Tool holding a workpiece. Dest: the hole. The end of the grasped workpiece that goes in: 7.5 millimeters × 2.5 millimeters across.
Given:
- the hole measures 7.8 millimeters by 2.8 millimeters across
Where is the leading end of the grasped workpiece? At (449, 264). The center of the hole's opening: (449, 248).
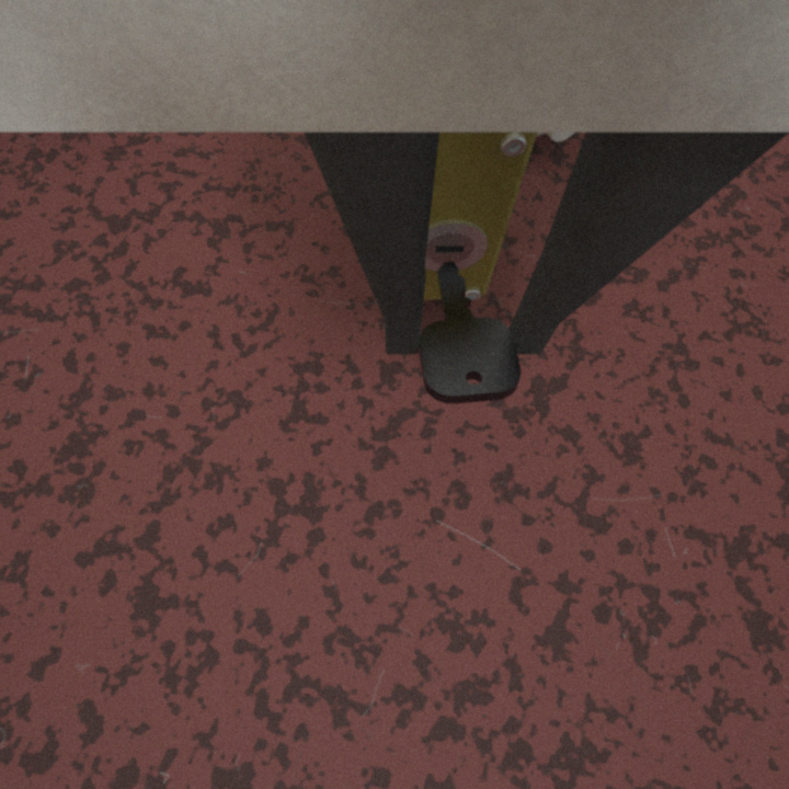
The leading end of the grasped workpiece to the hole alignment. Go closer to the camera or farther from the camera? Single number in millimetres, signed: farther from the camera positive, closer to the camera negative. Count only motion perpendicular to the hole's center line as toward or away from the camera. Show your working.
Tip at (449, 264), hole at (449, 248)
Gap along the axis ≈ 2.7 mm
Pushed straight in, it lands at (448, 257)
Its miss has a component of 7.8 px farther from the camera
Scale that way ≈ 2.27 px/mm
Offset = 7.8 / 2.27 = 3.4 mm
Final answer: -3.4
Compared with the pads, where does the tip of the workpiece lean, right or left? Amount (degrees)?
Left, 5°
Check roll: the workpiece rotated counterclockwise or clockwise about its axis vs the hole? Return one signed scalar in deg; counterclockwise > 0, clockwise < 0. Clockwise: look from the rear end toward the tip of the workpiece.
3
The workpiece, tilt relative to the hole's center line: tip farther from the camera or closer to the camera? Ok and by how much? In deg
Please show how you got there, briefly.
Tip at (449, 264)
30 mm back along its center line: (466, 348)
If it were straight, that would be at (459, 358)
The difference has a component of 8.0 px closer to the camera
At about 1.91 px/mm, that's 8.0 / 1.91 = 4.2 mm
Its rear end leans asin(4.2 / 30) = 8° that way, so its tip points farther from the camera
Final answer: Farther, 8°
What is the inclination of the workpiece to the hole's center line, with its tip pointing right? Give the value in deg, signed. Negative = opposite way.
-4
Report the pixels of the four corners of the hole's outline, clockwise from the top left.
(436, 245), (464, 245), (463, 252), (435, 252)
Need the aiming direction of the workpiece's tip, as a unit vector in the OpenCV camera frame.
[-0.09, -0.82, 0.56]
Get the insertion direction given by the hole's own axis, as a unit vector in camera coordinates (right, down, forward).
[-0.05, -0.90, 0.44]
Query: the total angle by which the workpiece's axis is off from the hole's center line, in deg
9°
